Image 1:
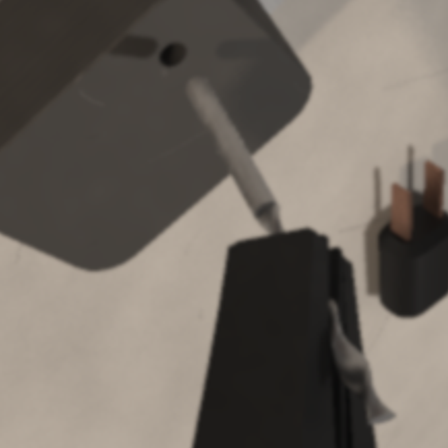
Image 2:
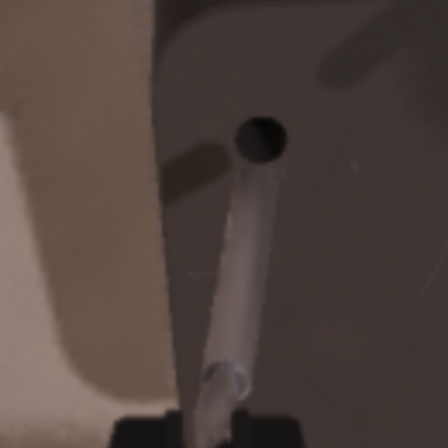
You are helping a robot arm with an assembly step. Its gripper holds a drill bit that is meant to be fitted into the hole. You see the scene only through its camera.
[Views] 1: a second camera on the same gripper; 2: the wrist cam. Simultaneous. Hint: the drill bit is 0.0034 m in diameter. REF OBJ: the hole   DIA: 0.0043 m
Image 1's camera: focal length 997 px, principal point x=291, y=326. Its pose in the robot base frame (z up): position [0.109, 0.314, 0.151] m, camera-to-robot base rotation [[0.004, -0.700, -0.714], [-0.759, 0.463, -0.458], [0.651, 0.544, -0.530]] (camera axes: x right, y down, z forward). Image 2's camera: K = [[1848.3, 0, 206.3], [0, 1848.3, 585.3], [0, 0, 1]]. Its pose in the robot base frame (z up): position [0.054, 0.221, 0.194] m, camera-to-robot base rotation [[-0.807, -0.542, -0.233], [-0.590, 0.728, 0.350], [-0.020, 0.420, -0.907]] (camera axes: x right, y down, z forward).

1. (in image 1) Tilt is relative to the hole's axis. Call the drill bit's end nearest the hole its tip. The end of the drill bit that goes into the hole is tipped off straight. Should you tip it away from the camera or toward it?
toward
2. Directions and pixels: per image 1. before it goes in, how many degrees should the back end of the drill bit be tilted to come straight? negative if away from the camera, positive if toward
-5°
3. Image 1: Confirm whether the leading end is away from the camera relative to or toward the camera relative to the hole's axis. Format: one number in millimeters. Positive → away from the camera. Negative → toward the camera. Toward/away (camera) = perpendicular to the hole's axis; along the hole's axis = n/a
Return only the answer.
-0.7
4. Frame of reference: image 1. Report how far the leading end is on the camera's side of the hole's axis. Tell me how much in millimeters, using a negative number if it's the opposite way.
0.7
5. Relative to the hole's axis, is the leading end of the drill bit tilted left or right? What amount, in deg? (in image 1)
Right, 1°
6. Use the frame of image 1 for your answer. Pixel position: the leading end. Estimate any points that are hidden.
x=196, y=85
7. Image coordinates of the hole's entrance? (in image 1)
x=172, y=54
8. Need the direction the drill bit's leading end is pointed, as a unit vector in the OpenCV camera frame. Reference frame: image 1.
[-0.39, -0.74, 0.55]
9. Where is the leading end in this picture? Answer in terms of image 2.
x=256, y=182
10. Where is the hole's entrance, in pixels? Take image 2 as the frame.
x=261, y=140
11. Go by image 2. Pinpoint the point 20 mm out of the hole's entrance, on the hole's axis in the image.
x=267, y=278
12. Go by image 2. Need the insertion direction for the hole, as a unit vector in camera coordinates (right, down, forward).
[0.00, -0.68, 0.73]
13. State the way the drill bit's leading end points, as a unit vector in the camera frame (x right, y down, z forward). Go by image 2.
[0.10, -0.68, 0.73]
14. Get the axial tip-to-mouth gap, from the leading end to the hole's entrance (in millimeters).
7.7 mm
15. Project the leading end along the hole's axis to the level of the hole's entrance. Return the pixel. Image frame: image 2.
x=254, y=132
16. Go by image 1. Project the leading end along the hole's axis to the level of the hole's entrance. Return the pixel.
x=174, y=49
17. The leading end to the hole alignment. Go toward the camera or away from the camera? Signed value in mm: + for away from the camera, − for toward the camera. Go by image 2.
0.8
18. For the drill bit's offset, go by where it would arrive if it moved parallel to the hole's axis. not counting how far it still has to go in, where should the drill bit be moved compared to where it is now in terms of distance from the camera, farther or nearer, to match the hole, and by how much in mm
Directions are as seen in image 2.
farther, 0.8 mm
